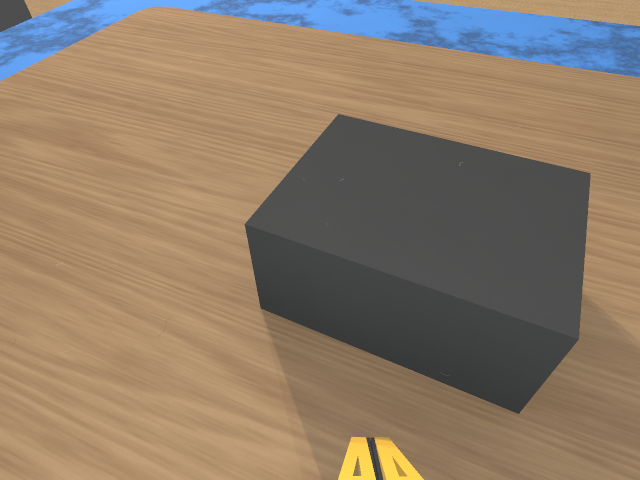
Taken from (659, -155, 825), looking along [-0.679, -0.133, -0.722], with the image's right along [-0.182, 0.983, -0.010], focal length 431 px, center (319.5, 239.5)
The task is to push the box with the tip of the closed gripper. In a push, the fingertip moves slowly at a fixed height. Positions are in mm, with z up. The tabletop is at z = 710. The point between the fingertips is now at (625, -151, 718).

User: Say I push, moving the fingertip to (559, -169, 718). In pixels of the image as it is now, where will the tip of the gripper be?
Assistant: (336, 244)

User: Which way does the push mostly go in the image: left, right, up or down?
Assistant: up

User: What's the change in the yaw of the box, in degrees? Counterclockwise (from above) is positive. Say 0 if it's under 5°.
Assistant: -35
